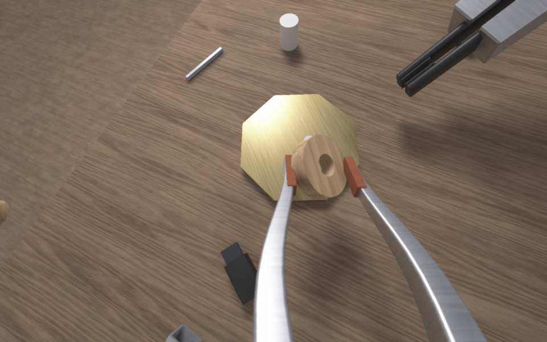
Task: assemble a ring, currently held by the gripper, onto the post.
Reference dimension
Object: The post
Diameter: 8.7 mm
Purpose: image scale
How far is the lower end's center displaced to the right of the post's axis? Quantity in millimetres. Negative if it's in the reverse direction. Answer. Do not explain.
8.9
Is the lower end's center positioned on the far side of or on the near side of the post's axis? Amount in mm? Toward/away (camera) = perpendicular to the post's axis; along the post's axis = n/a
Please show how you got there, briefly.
Lower end at (313, 168), post at (309, 140)
Gap along the axis ≈ 22.8 mm
Pushed straight on, it lands at (310, 177)
Its miss has a component of 36.0 px to the near side
Scale that way ≈ 1.17 px/mm
Offset = 36.0 / 1.17 = 30.8 mm
Final answer: Near side, 30.8 mm
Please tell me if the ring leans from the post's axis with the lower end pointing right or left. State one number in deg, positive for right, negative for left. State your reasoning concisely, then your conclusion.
Lower end at (313, 168)
10 mm back along its center line: (325, 165)
If it were straight, that would be at (315, 163)
The difference has a component of 9.9 px right
At about 1.62 px/mm, that's 9.9 / 1.62 = 6.1 mm
Its top leans asin(6.1 / 10) = 38° that way, so its lower end points left
Final answer: -38
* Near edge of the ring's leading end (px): (309, 197)
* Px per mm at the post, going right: 1.2
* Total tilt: 39°
